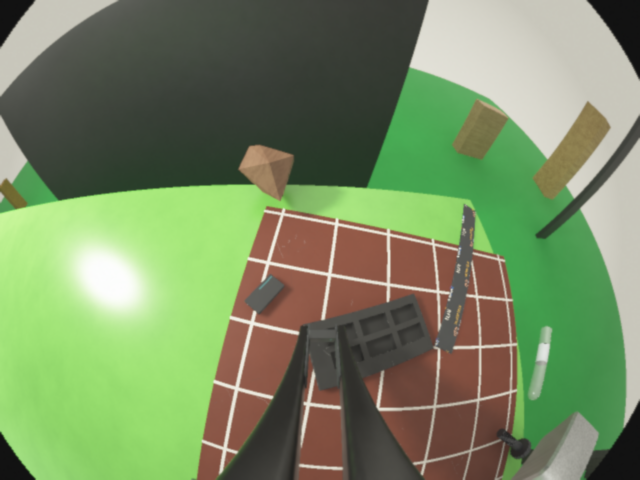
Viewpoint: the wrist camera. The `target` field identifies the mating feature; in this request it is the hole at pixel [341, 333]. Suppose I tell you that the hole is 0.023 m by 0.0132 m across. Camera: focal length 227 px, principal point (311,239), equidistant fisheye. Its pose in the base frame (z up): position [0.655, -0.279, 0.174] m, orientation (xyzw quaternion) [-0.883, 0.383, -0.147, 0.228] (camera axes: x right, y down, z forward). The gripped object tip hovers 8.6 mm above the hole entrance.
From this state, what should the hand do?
Tilt the gripped object's tail end 7° right, pivoting on its leading end. Turn it 15° counterclockwise, as seen from its tail end. Shift the gripped object 15.2 mm right and 4.0 mm up in the image. Then slide it straight in.
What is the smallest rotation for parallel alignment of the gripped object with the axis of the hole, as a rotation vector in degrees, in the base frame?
[4, 6, 0]
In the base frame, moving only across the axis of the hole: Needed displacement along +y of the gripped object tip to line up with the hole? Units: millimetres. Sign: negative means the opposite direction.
-8.6
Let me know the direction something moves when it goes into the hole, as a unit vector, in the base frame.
[0.00, 0.00, -1.00]
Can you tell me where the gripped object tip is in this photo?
(322,338)
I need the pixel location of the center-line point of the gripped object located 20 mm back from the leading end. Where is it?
(322,335)
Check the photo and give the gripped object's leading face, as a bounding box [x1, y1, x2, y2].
[311, 334, 333, 341]
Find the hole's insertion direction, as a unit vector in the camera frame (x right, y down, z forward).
[-0.08, 0.52, 0.85]
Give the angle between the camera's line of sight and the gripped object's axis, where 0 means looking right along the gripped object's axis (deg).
5
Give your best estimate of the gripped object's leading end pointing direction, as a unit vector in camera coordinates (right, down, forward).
[0.04, 0.49, 0.87]
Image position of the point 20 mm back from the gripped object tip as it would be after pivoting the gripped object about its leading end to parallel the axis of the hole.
(326,334)
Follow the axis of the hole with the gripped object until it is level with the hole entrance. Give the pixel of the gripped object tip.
(320,339)
